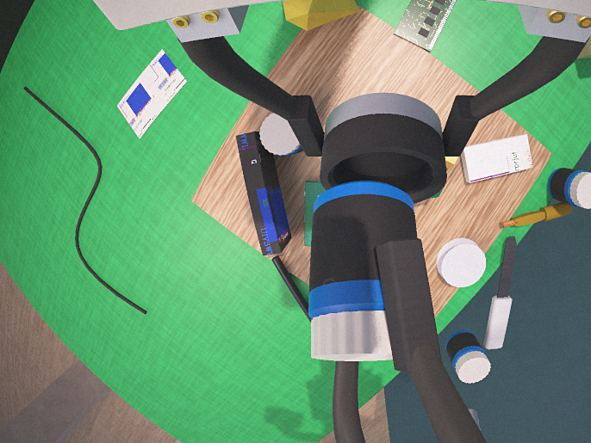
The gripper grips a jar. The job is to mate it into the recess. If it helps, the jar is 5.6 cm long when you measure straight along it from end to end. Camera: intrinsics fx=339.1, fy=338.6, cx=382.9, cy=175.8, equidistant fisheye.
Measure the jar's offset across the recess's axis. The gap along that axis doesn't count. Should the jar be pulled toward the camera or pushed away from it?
pushed
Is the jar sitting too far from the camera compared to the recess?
No
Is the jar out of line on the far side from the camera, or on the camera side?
On the camera side, 9.4 mm.
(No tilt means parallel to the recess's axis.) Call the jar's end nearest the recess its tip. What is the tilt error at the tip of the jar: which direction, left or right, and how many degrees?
Left, 2.6°
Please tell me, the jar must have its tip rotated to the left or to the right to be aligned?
To the right.
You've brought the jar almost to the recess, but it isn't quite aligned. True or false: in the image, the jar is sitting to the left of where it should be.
True
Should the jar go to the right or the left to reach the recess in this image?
The right
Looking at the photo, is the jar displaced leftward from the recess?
Yes
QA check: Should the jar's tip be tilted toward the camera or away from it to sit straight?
The tip should be tilted 6.0° toward the camera.
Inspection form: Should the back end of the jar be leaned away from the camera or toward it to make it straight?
The back end should be leaned 6.0° away from the camera.
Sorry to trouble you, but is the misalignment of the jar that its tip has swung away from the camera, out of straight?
Yes
